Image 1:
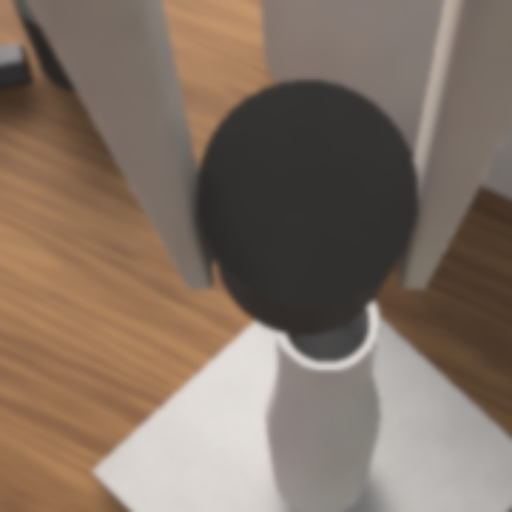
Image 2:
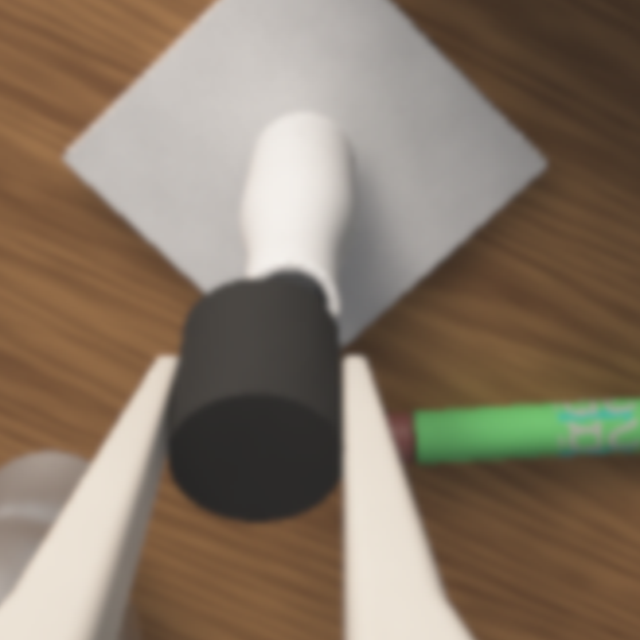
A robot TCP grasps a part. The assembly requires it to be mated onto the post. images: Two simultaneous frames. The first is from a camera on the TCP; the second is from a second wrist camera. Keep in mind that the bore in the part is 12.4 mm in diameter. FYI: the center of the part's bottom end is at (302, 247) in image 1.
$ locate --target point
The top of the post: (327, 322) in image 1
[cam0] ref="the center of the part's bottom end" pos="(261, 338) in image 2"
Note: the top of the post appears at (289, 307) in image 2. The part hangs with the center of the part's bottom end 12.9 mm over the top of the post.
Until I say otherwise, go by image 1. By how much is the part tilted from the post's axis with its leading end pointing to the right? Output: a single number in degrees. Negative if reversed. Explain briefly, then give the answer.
Leading end at (302, 247)
10 mm back along its center line: (305, 219)
If it were straight, that would be at (302, 186)
The difference has a component of 4.5 px to the right
At about 12.39 px/mm, that's 4.5 / 12.39 = 0.4 mm
Its back end leans asin(0.4 / 10) = 2° that way, so its leading end points to the left
Answer: -2
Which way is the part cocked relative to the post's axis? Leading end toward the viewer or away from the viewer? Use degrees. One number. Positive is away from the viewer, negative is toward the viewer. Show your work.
Leading end at (302, 247)
10 mm back along its center line: (305, 219)
If it were straight, that would be at (302, 186)
The difference has a component of 30.6 px toward the viewer
At about 11.25 px/mm, that's 30.6 / 11.25 = 2.7 mm
Its back end leans asin(2.7 / 10) = 16° that way, so its leading end points away from the viewer
Answer: +16
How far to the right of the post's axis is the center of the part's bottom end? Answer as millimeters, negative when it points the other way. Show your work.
Leading end at (302, 247), post at (327, 322)
Gap along the axis ≈ 12.9 mm
Pushed straight on, it lands at (303, 307)
Its miss has a component of 23.6 px to the left
Scale that way ≈ 9.52 px/mm
Offset = 23.6 / 9.52 = 2.5 mm
Answer: -2.5
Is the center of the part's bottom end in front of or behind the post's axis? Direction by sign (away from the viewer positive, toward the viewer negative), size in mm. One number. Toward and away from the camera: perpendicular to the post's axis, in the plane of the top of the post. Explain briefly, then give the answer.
Image 1: leading end at (302, 247), post at (327, 322)
Image 2: leading end at (261, 338), post at (289, 307)
Let g be the gap along the axis, d the offset away from image 1's camera, and s the offset to the right in image 1
s ≈ -2.5 mm
In image 1 it looks 6.6 mm out along the axis: 0.4 g + 0.91 d + 0.03 s = 6.6
In image 2 it looks 3.5 mm out along the axis: 0.38 g - 0.92 d - 0.07 s = 3.5
Solving: g = 12.8 mm, d = 1.7 mm
Answer: +1.7
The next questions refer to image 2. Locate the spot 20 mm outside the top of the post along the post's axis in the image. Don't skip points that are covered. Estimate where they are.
(282, 384)
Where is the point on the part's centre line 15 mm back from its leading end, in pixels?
(257, 442)
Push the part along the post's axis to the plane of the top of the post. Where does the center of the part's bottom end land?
(267, 292)
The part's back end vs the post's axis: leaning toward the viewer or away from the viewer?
Away
